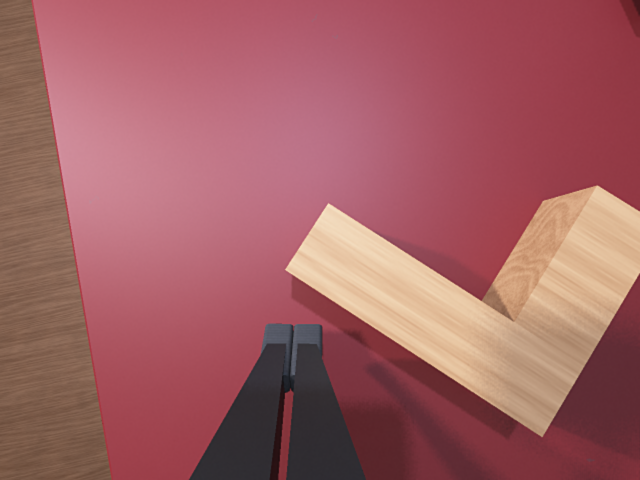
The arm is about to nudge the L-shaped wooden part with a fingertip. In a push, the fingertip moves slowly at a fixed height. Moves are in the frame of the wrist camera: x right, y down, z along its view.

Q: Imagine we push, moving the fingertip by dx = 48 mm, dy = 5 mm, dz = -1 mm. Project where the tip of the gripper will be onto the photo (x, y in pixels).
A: (422, 347)

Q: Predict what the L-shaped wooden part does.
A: It slides along with almost no turn.
